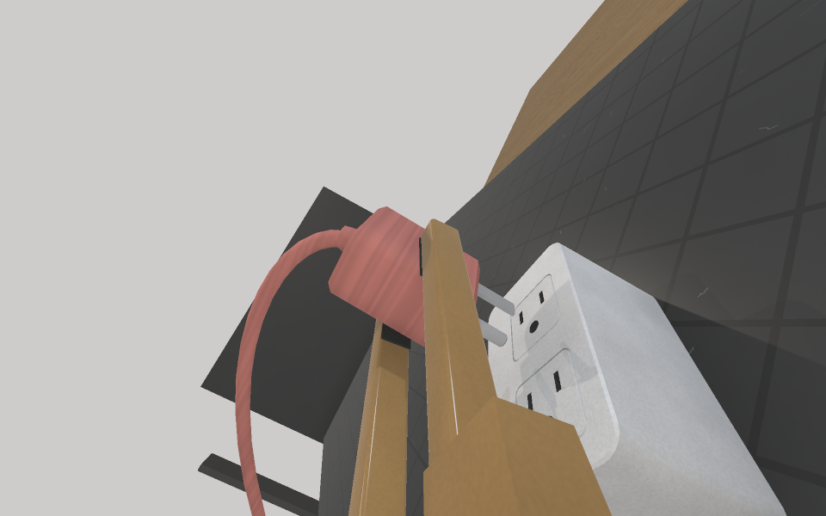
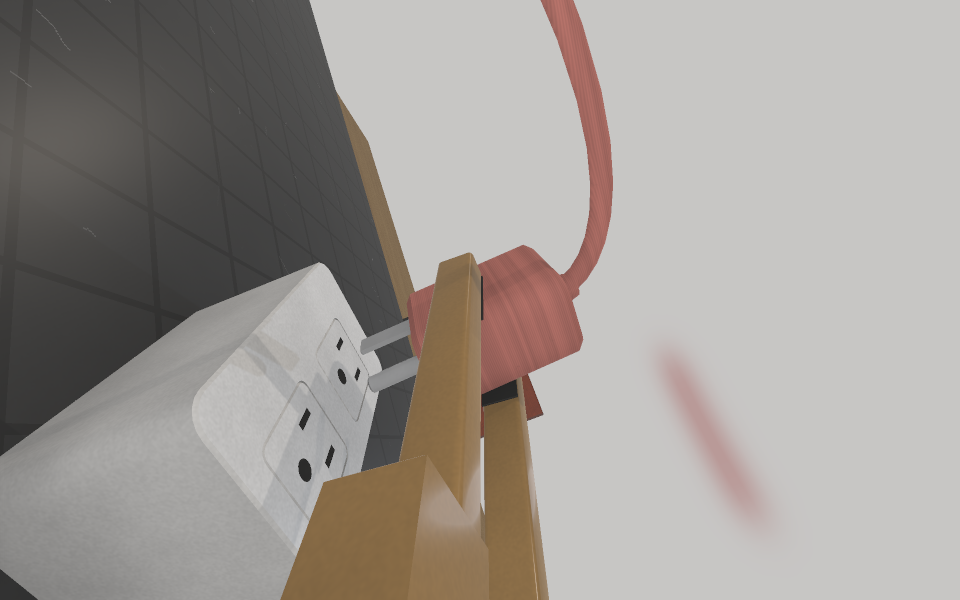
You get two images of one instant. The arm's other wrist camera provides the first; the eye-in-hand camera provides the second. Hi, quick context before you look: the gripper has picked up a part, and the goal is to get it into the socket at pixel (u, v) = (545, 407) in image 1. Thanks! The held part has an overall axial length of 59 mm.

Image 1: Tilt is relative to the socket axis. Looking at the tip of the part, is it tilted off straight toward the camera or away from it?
Toward

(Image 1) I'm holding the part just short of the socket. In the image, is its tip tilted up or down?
Down

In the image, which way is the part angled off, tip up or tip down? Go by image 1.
Tip down

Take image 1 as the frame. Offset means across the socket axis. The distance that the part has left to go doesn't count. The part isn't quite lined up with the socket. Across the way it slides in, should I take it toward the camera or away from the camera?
toward

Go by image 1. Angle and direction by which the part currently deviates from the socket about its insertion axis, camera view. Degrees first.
6.2° counterclockwise

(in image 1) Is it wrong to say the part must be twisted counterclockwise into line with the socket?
Yes

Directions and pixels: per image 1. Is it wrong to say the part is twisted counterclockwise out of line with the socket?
No

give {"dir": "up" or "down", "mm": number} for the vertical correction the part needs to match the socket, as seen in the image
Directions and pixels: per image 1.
{"dir": "down", "mm": 15}
